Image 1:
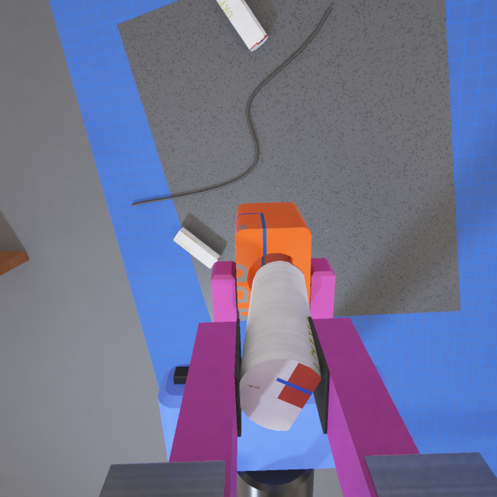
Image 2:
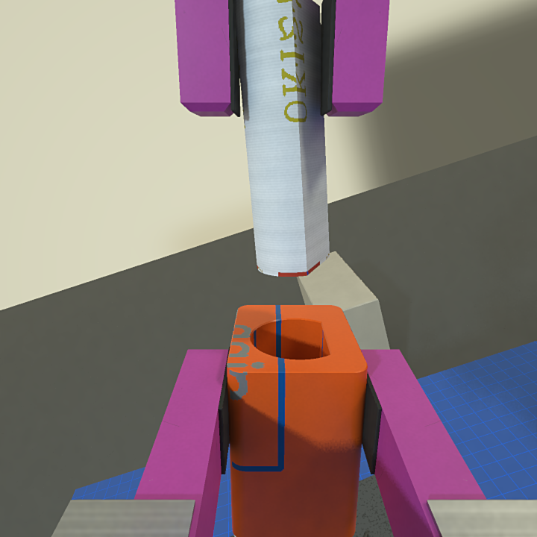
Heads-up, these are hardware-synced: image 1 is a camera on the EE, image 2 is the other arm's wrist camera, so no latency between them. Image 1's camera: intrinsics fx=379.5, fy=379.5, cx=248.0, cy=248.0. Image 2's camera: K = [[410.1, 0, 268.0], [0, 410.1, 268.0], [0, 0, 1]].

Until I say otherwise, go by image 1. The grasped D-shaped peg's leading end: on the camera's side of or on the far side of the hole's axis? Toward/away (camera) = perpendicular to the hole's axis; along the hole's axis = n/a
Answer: Camera's side

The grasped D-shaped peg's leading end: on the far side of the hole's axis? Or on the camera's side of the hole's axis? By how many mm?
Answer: Camera's side, 5.8 mm

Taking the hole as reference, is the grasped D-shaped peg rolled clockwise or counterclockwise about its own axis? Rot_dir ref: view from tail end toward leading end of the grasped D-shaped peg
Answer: Clockwise

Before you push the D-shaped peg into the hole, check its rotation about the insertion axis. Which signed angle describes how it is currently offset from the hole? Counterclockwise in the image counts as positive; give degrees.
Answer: -26°

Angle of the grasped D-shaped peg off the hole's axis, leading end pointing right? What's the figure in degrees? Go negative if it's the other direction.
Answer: 5

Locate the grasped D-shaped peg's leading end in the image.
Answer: (279, 286)

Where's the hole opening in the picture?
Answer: (275, 279)

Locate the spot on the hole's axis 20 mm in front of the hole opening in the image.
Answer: (278, 296)

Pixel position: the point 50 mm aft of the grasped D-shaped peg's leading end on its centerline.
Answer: (280, 352)

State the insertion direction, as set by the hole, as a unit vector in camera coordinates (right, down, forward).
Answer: [-0.01, -0.33, 0.94]

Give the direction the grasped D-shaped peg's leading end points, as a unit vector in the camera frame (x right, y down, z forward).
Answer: [0.07, -0.34, 0.94]

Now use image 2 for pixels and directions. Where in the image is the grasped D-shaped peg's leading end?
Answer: (297, 264)

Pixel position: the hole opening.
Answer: (296, 336)

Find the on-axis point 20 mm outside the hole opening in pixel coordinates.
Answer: (298, 274)

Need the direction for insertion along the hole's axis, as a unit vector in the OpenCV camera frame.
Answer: [0.00, 0.96, 0.28]

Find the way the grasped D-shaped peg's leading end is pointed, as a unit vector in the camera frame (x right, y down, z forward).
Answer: [0.08, 0.96, 0.28]

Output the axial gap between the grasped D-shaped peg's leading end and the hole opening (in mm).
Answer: 21.4 mm

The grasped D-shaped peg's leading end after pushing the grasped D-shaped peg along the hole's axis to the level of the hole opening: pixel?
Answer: (296, 328)

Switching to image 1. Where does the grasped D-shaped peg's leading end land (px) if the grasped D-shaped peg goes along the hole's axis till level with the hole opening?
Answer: (275, 268)

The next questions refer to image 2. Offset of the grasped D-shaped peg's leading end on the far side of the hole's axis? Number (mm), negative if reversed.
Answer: 5.9
